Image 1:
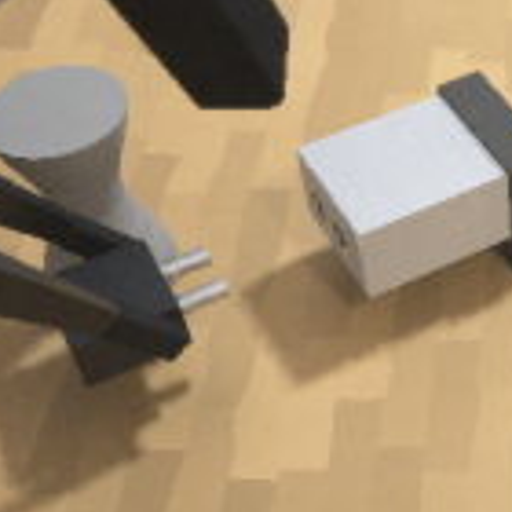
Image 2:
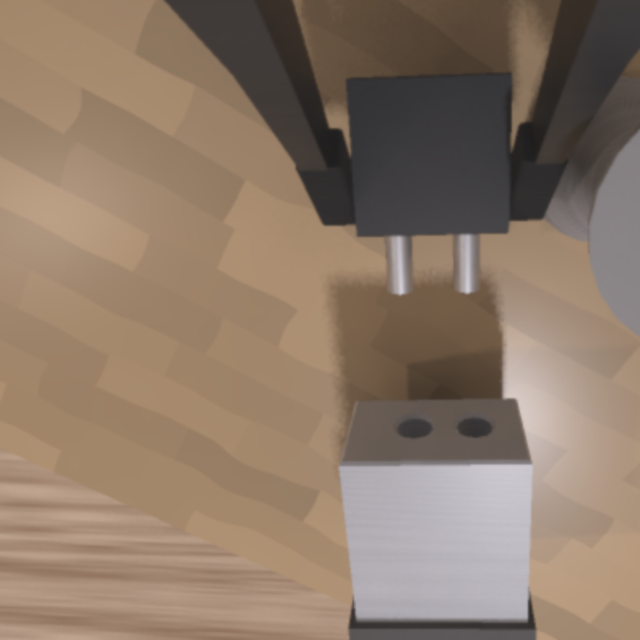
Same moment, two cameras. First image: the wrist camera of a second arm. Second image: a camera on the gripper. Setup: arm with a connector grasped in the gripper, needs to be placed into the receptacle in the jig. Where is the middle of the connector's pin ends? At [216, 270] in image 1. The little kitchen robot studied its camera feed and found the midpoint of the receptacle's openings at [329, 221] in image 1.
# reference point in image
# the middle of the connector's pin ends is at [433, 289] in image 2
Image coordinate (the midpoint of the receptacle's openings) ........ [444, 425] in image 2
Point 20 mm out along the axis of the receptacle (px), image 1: [251, 252]
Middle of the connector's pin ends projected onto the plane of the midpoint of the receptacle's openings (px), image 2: [438, 425]
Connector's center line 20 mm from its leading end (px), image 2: [431, 178]

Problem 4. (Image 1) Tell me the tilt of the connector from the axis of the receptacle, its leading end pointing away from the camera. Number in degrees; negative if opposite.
-1.1
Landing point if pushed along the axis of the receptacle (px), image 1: [330, 224]

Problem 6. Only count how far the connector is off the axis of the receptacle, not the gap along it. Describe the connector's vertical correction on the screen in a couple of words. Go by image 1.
Move it up

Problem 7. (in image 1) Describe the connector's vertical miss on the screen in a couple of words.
Too far down
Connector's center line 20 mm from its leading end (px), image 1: [133, 304]
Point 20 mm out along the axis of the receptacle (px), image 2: [441, 334]

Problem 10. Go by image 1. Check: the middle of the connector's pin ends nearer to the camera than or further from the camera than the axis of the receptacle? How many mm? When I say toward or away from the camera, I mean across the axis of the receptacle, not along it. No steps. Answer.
Nearer, 0.8 mm

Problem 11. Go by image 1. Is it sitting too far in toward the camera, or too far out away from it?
Too far in toward the camera
